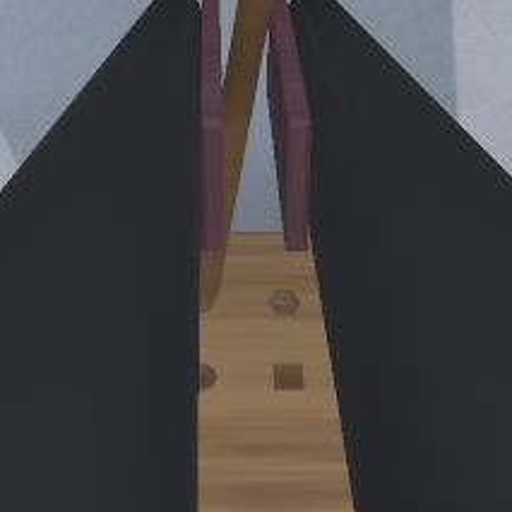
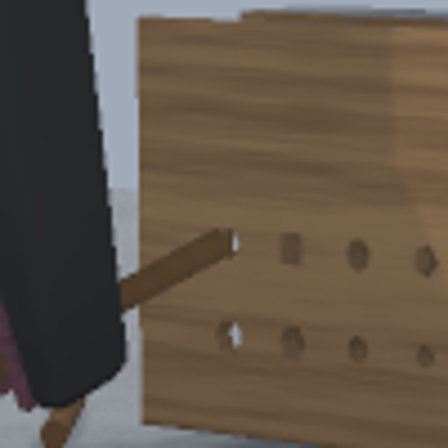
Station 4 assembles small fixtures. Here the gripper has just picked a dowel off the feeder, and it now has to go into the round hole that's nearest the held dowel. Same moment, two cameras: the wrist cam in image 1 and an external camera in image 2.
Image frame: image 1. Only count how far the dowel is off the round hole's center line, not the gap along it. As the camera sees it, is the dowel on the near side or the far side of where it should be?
the near side

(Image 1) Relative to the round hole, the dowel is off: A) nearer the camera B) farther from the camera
A

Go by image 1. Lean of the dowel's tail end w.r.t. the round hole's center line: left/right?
Right

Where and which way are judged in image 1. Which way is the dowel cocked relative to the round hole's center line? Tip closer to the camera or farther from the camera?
Closer

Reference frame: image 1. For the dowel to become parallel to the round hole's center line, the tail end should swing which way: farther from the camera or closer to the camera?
Closer

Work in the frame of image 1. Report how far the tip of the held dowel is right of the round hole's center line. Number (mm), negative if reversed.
0.2

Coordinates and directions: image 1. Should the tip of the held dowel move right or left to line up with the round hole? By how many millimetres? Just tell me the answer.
Left, 0.2 mm

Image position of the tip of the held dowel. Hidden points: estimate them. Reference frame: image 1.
[203, 291]

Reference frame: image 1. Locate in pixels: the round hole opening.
[202, 376]

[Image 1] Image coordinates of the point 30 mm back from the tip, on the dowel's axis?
[242, 73]

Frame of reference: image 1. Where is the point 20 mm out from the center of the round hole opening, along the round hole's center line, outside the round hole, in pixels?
[201, 291]

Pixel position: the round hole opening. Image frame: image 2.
[358, 255]

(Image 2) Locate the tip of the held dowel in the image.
[221, 242]

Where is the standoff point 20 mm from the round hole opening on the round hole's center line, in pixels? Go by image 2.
[249, 266]

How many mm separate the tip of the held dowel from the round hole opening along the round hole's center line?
24.8 mm

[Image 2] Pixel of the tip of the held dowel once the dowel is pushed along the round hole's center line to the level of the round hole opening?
[356, 229]

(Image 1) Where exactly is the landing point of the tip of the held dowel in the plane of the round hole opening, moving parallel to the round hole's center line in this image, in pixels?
[203, 398]

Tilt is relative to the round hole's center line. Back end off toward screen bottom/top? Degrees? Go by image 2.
Toward screen bottom, 20°

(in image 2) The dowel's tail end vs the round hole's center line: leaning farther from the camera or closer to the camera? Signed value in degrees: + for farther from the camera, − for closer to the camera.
12

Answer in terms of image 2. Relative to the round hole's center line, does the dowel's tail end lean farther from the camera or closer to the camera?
Farther
